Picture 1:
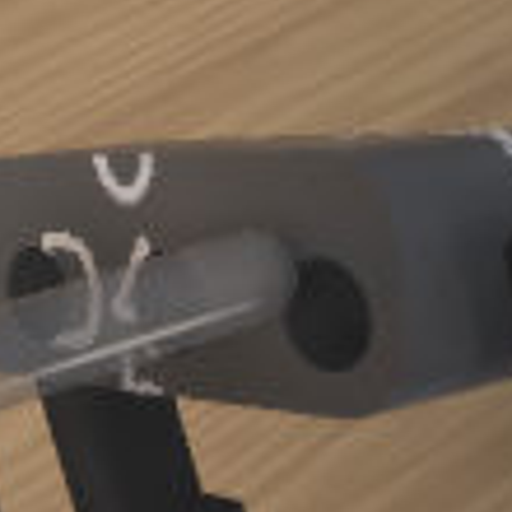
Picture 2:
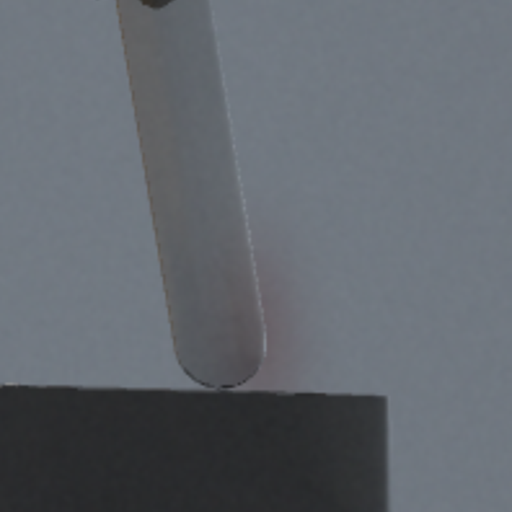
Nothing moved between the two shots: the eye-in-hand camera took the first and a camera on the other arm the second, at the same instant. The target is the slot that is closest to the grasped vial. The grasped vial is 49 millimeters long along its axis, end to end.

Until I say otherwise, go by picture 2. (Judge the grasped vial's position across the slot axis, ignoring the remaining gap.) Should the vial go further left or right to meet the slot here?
right

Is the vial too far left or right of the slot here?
left

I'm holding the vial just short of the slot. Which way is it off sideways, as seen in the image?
Left.

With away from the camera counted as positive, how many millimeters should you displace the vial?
-3.7 mm

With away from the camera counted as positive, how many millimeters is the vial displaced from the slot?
3.7 mm

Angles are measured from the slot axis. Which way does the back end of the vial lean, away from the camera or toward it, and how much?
Toward the camera, 10 degrees.

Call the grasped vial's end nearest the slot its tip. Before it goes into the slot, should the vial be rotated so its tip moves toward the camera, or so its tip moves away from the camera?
It should be rotated so its tip moves toward the camera.

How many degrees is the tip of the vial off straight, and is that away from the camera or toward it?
10°, away from the camera

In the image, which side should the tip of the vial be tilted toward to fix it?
Left
